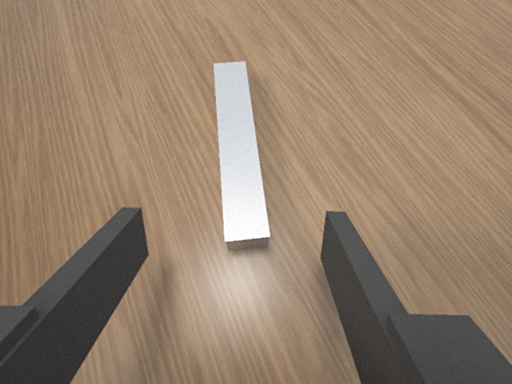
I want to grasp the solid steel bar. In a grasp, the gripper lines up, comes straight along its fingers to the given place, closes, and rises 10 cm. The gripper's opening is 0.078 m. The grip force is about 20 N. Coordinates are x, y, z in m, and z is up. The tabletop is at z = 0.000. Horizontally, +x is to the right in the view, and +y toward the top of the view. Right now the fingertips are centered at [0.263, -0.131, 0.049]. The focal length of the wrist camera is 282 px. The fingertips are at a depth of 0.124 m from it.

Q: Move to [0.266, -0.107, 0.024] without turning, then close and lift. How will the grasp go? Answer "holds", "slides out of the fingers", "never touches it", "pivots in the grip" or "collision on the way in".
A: pivots in the grip
